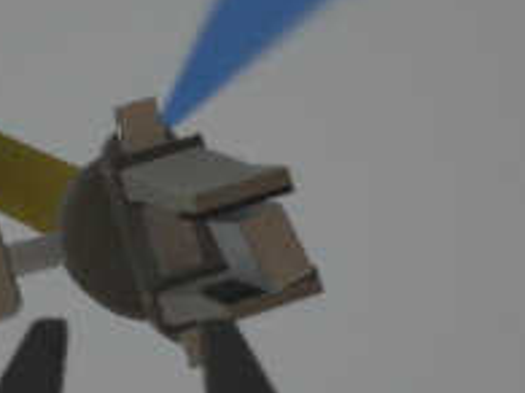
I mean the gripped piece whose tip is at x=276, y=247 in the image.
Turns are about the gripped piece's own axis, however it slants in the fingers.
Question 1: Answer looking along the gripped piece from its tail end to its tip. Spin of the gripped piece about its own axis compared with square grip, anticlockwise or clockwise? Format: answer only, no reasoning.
Clockwise

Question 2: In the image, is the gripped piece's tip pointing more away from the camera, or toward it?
Toward
